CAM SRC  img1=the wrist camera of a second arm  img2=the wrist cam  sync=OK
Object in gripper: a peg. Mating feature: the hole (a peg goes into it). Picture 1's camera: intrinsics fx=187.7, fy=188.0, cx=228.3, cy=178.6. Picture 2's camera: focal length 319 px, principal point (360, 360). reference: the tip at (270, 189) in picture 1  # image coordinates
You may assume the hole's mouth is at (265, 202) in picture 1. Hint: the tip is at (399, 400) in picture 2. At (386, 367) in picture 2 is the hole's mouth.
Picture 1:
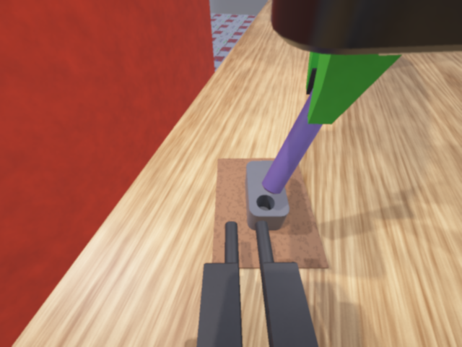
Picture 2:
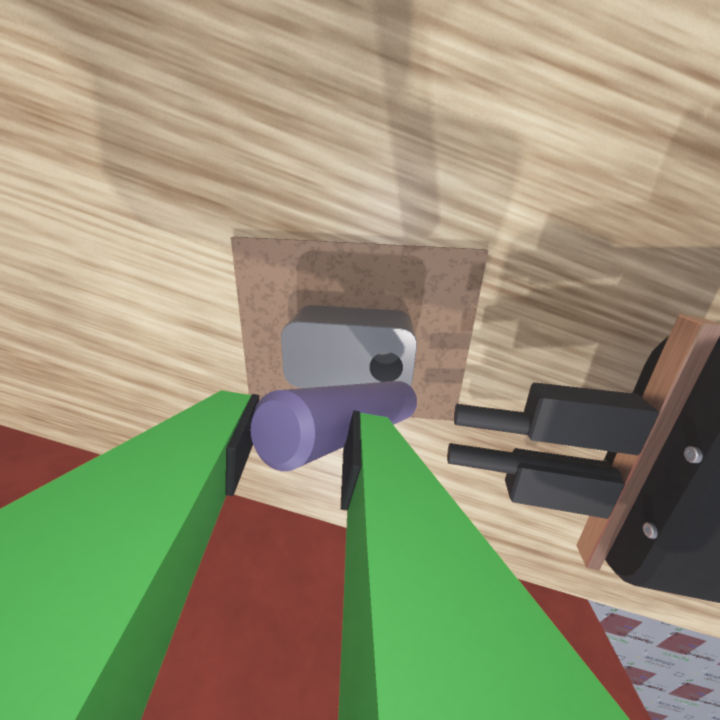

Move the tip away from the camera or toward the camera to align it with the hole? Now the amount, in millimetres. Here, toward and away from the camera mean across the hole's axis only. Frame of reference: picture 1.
Away, 5.0 mm
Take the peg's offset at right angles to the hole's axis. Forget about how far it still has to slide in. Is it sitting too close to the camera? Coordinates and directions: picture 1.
Yes
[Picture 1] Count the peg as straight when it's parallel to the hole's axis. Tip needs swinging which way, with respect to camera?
Away from the camera.
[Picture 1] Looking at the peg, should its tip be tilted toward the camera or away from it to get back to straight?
away
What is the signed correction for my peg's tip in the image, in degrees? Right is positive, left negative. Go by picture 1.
14°
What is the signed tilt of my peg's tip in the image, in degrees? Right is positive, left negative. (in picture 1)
-14°
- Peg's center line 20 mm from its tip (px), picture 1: (284, 165)
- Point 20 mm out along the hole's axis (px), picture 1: (269, 189)
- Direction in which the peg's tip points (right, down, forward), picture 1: [-0.37, 0.82, 0.44]
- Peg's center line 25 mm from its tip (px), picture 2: (373, 406)
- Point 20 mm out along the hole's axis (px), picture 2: (386, 388)
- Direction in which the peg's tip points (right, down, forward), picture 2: [0.43, 0.03, 0.90]
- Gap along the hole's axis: 26.9 mm
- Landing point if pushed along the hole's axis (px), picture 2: (396, 369)
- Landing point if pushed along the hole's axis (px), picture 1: (265, 207)
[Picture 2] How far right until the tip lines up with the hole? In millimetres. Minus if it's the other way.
-4.9
